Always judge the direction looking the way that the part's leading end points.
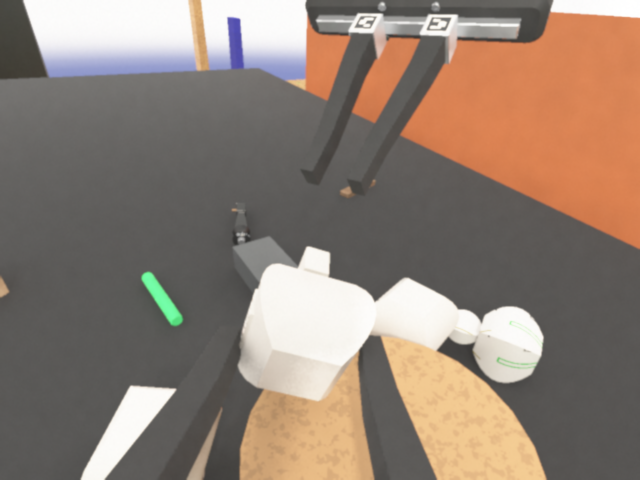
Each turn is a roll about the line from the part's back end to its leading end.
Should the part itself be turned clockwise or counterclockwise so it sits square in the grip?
Counterclockwise
